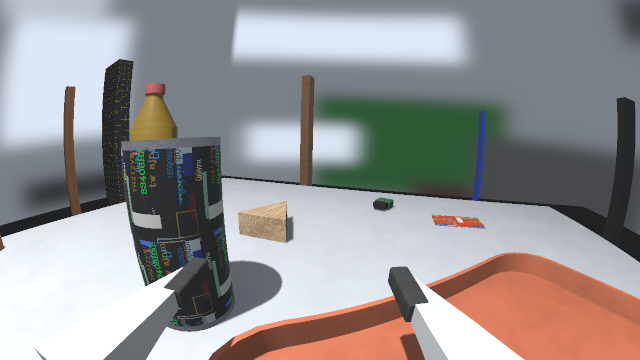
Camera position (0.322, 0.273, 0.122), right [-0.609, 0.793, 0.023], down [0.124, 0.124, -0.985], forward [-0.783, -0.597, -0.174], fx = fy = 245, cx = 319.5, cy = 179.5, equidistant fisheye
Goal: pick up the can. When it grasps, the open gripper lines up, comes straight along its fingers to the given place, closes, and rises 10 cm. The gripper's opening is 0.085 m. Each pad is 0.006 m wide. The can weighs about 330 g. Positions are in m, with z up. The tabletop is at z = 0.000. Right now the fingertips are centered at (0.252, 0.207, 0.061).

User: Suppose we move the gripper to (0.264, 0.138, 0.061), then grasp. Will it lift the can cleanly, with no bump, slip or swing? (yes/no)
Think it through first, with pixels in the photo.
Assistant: Open fingertips: (150, 231) and (267, 243)
Their height above the table: 0.061 m
Way in: a finger hits the can at (134, 245).
Answer: no

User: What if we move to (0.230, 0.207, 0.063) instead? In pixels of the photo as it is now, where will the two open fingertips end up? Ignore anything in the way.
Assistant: (244, 249) and (404, 252)

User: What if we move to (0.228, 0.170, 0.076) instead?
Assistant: (211, 210) and (348, 215)

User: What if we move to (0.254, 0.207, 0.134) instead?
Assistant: (193, 108) and (401, 108)

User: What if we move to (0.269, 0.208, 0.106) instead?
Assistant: (163, 178) and (386, 184)

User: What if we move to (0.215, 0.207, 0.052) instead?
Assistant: (266, 260) and (409, 261)

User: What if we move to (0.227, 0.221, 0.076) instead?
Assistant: (262, 234) and (433, 235)

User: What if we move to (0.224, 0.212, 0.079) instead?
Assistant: (255, 221) and (419, 223)

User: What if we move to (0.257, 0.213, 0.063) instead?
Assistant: (205, 271) and (397, 279)
